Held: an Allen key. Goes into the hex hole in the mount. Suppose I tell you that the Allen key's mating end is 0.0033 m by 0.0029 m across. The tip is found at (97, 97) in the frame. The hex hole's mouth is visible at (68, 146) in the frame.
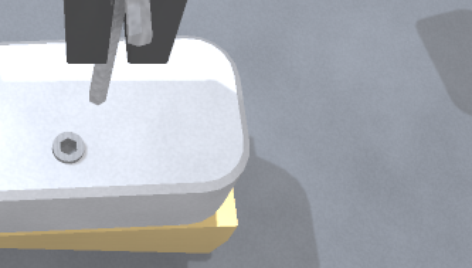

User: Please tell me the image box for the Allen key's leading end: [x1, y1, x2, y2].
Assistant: [88, 90, 105, 105]
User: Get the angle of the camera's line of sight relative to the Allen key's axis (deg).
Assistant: 28
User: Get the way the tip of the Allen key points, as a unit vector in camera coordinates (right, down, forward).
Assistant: [-0.03, 0.41, 0.91]
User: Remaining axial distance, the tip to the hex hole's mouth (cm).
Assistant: 3.64 cm
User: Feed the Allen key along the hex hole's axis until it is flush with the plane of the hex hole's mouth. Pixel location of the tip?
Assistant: (82, 171)
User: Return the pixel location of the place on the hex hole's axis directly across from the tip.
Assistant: (80, 69)
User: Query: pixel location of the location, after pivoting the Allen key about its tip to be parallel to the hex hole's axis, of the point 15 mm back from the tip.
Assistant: (104, 58)
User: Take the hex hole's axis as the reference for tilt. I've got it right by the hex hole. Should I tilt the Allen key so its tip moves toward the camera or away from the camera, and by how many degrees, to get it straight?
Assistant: Tip away from the camera, 2°
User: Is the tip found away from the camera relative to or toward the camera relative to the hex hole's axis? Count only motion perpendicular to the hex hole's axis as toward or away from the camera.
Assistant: Toward
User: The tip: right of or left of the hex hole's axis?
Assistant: Right
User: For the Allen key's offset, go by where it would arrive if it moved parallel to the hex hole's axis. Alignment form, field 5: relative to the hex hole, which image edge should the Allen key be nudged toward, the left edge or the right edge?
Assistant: Left edge
